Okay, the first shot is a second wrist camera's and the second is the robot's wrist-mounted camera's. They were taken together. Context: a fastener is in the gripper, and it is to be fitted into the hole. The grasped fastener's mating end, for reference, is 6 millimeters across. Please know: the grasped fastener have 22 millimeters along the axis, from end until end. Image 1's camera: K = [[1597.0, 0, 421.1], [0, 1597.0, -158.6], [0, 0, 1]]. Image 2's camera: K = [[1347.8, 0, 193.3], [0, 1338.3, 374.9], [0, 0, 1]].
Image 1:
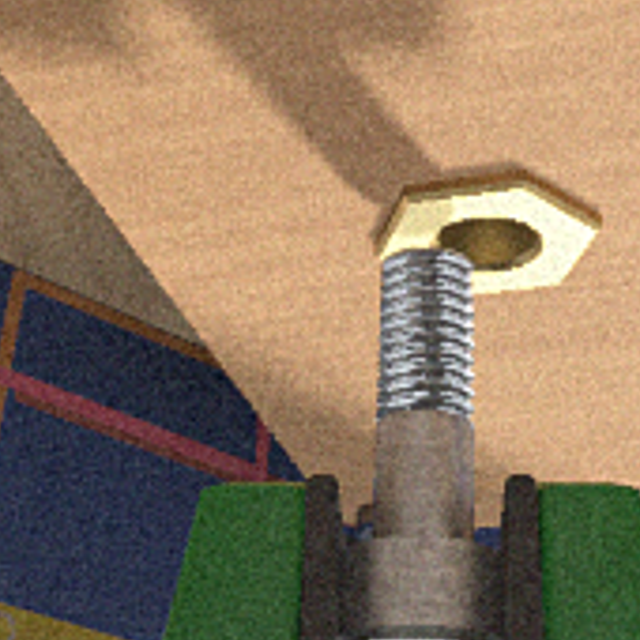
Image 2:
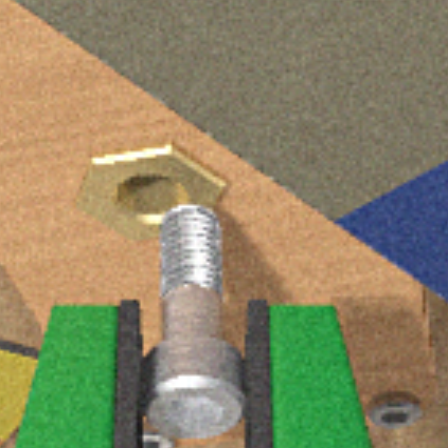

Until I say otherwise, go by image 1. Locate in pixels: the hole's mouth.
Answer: [487, 245]

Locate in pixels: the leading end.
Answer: [427, 263]

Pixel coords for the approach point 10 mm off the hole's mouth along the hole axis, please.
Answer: [491, 395]

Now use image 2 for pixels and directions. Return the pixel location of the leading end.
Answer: [189, 223]

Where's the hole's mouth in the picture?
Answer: [150, 198]

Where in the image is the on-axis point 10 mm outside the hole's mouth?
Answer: [148, 284]

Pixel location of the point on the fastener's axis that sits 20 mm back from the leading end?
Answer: [193, 391]

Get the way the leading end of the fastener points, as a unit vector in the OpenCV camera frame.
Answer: [-0.02, -0.81, 0.59]

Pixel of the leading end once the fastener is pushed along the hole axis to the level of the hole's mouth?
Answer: [189, 207]

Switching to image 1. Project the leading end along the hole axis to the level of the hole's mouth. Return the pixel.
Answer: [427, 235]

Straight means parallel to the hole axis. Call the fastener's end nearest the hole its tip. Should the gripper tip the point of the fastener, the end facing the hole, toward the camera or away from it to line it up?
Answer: Away from it

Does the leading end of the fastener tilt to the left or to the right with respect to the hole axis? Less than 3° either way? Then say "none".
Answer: none

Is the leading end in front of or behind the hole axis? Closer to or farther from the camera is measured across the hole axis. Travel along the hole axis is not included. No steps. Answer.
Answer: in front

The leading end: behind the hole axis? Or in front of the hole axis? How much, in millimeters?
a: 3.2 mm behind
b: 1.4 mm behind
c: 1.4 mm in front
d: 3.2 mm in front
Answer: c

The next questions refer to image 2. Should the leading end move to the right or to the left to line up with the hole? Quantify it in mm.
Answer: left, 3.9 mm

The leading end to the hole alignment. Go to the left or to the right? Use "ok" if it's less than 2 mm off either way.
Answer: left
